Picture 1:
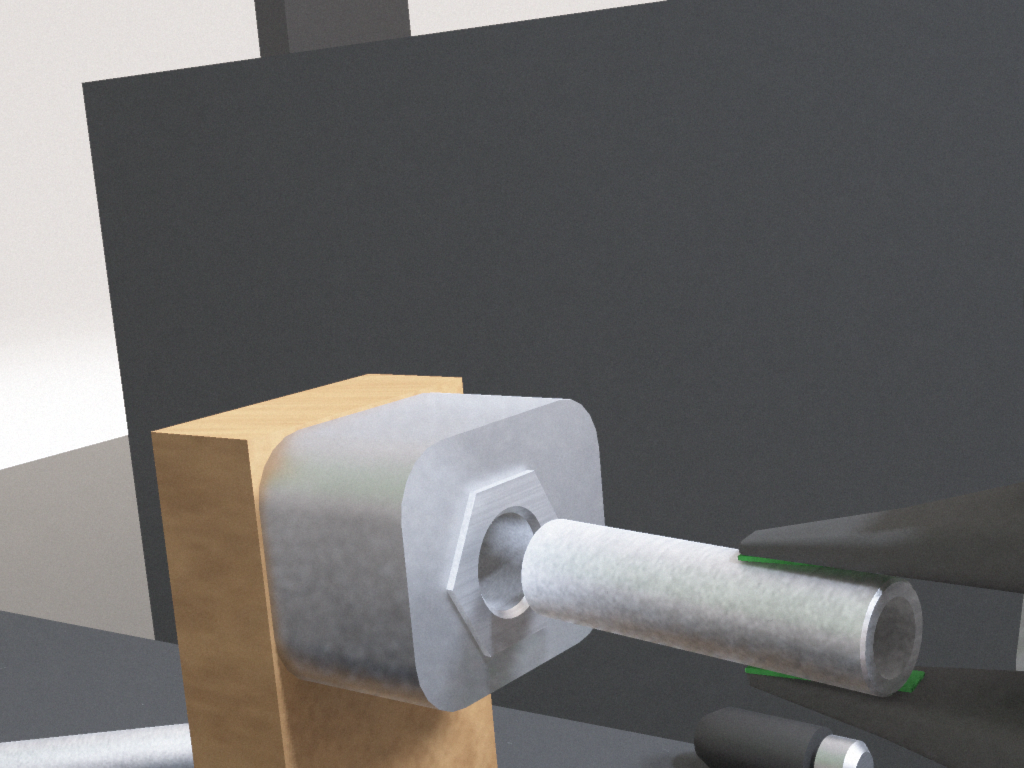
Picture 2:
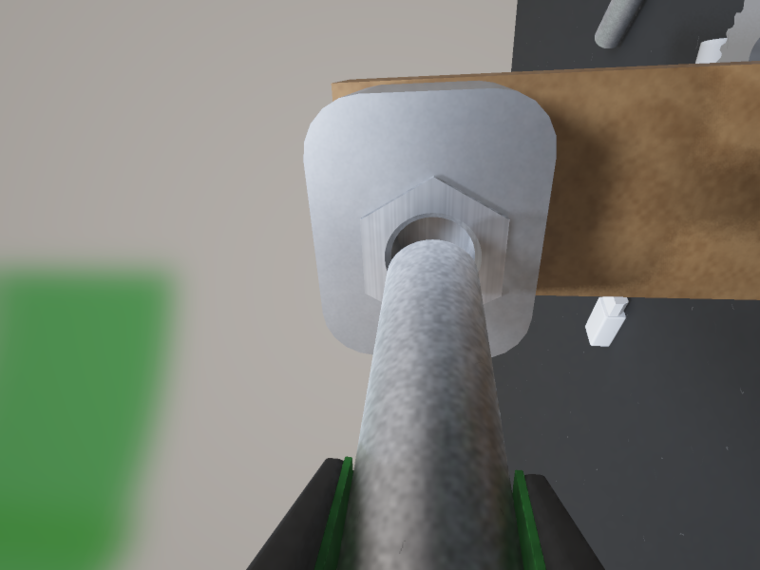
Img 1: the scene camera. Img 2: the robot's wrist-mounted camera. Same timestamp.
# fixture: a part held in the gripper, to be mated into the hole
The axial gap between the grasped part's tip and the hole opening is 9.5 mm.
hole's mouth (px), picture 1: (512, 562)
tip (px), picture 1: (555, 568)
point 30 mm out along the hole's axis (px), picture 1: (654, 581)
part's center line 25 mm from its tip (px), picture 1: (666, 591)
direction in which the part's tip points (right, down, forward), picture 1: [-0.72, -0.06, 0.69]
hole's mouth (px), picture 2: (432, 259)
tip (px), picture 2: (432, 279)
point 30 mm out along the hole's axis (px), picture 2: (430, 342)
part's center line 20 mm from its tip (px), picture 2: (431, 353)
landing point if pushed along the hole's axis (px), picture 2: (432, 259)
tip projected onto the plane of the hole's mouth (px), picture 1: (512, 562)

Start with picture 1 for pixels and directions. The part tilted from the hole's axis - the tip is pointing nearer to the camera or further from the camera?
further

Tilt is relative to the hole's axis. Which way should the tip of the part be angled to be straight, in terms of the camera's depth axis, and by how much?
Toward the camera, 7°

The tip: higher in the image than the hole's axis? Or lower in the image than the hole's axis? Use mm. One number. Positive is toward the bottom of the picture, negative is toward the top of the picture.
0.0

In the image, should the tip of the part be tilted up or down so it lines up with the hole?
down

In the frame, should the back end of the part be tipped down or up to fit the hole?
up

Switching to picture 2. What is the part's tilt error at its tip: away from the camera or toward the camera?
The tip is off by 7° toward the camera.

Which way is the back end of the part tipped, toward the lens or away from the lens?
Away from the lens
